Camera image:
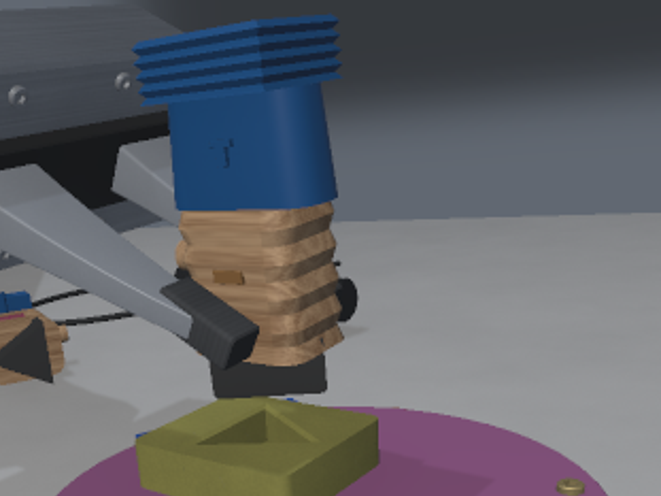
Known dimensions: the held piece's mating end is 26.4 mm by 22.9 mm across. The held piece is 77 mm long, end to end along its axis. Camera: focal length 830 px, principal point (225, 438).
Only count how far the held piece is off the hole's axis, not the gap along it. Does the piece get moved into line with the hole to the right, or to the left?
left

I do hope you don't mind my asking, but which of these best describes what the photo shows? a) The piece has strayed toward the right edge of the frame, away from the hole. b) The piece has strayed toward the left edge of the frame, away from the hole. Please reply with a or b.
a

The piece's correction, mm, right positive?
-5.2 mm

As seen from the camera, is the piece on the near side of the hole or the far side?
near

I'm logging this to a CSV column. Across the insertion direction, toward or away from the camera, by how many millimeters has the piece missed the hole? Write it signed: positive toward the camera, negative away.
4.4

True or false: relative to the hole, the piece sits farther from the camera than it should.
False

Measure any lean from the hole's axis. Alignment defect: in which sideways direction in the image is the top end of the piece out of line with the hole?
Left

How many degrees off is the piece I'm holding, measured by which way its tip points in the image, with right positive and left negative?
2°

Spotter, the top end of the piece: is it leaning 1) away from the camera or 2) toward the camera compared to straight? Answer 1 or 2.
2

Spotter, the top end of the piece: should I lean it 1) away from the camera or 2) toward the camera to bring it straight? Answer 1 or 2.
1

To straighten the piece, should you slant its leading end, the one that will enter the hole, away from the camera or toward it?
toward
